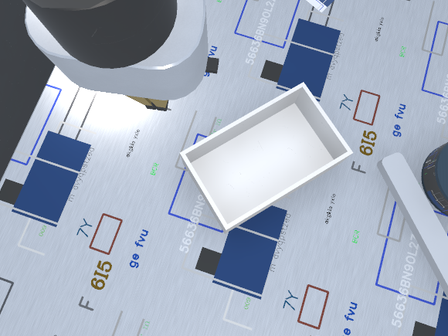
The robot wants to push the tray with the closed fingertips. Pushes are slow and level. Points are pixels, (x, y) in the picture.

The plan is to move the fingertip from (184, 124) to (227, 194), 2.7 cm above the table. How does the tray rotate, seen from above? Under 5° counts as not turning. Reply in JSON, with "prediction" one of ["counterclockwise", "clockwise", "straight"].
{"prediction": "counterclockwise"}
